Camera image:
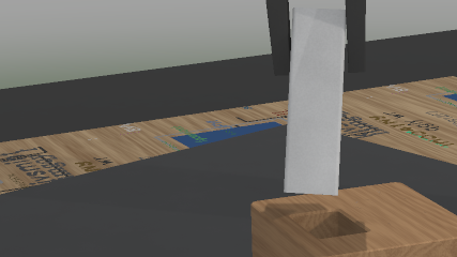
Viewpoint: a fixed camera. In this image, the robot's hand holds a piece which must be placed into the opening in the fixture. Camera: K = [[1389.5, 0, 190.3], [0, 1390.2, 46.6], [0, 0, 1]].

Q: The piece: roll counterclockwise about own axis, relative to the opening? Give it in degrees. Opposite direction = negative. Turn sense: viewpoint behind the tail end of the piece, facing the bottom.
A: -24
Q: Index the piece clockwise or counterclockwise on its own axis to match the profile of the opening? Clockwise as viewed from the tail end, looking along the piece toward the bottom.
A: counterclockwise
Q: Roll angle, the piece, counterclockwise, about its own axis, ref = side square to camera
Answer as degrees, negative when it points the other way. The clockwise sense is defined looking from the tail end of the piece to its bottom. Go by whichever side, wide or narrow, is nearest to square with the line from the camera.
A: -1
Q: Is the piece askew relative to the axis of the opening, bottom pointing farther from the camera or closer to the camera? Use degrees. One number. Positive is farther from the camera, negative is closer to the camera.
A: -18
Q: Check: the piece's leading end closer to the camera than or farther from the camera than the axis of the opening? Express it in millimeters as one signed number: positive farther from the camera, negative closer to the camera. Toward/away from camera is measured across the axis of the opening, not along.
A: -2
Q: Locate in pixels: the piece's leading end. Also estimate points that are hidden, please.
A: [311, 193]
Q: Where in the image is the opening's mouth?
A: [329, 223]
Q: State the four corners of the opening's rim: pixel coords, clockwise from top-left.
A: [289, 215], [337, 208], [369, 230], [319, 238]
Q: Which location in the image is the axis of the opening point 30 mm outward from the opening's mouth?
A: [327, 152]
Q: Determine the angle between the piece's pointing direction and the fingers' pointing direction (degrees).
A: 27
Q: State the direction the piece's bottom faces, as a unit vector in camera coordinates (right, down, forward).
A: [-0.06, 0.99, -0.10]
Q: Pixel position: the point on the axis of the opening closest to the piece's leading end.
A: [328, 192]
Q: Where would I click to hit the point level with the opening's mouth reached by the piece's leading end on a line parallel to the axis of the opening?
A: [312, 224]
